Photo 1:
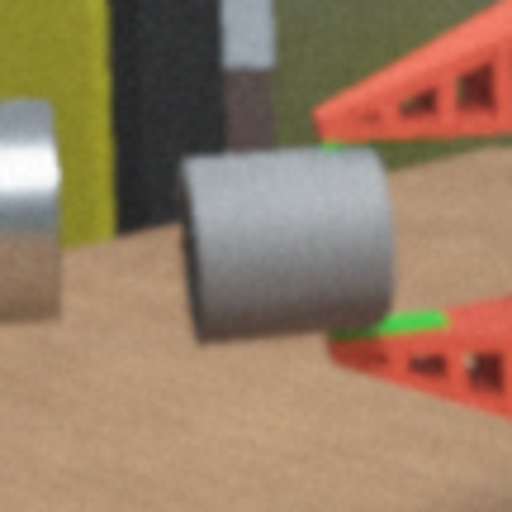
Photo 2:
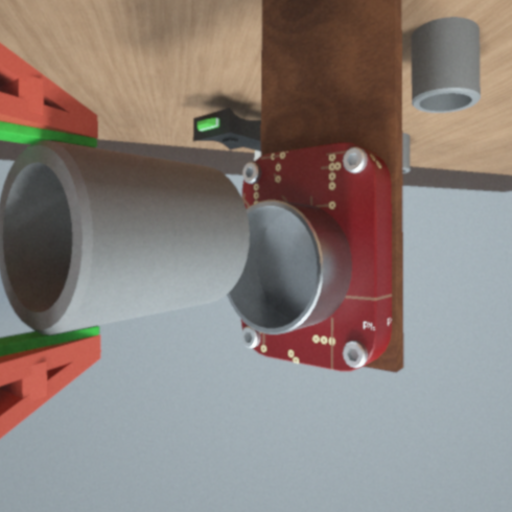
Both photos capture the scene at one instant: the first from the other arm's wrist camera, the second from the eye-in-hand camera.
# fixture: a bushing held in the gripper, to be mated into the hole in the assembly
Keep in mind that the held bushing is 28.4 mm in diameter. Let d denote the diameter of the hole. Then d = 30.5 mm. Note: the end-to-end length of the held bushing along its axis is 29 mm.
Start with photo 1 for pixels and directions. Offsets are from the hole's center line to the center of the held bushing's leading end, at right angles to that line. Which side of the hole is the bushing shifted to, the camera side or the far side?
The far side, 1.9 mm.
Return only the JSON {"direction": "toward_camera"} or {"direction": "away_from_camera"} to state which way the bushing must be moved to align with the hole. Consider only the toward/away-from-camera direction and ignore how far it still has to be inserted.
{"direction": "toward_camera"}
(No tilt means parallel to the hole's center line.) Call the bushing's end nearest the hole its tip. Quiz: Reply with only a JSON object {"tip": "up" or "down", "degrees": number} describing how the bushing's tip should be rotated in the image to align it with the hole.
{"tip": "up", "degrees": 2}
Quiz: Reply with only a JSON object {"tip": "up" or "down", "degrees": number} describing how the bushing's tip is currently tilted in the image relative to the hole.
{"tip": "down", "degrees": 2}
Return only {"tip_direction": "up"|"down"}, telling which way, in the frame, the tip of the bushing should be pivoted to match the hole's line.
{"tip_direction": "up"}
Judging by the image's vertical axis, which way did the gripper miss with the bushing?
Down
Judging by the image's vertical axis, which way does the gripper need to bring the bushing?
Up
